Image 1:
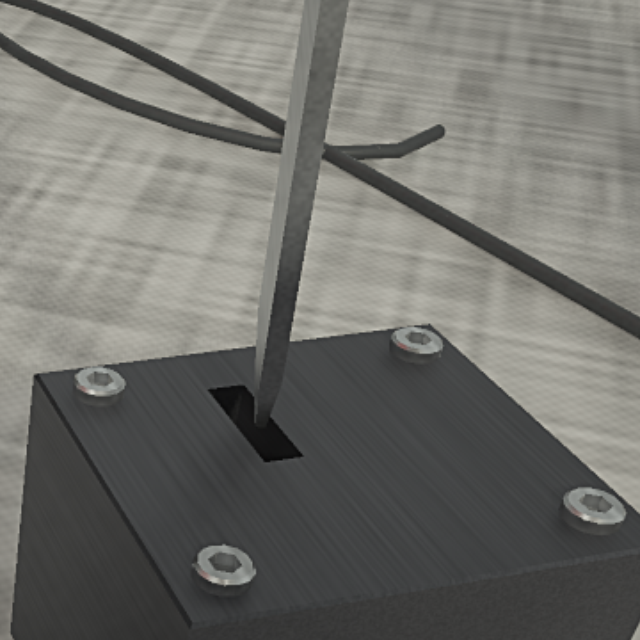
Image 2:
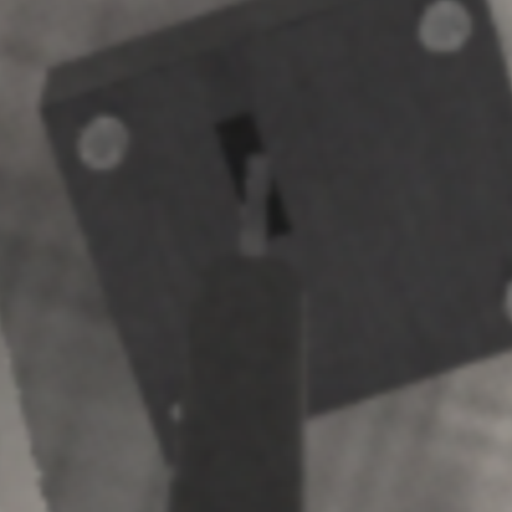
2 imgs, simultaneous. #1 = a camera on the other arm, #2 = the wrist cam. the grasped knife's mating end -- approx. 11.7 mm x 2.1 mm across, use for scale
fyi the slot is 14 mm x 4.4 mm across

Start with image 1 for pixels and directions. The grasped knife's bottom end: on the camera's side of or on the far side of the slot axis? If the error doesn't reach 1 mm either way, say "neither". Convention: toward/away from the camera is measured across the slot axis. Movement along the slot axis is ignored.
neither
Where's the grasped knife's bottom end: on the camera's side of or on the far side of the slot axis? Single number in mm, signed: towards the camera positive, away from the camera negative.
0.4
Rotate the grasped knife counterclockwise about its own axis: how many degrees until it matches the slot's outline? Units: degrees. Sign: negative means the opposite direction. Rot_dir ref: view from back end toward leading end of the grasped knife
24
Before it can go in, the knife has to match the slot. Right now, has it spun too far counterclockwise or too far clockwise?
clockwise
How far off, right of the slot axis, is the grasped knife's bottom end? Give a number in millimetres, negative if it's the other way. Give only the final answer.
0.2
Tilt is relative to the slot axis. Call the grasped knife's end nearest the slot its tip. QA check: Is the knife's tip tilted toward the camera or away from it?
The tip is tilted 9° away from the camera.
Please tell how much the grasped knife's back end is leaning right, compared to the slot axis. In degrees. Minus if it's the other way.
-2
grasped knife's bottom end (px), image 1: (259, 405)
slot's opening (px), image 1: (253, 421)
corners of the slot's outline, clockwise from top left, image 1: (206, 389), (243, 384), (304, 456), (264, 462)
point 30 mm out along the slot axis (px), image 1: (312, 149)
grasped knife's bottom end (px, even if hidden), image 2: (255, 185)
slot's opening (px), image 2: (253, 178)
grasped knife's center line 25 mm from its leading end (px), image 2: (250, 264)
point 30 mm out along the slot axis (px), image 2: (270, 228)
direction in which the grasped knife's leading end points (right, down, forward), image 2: [0.02, -0.40, 0.92]
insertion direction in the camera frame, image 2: [-0.05, -0.26, 0.96]
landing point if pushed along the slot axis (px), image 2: (254, 182)
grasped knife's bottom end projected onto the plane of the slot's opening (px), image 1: (255, 424)
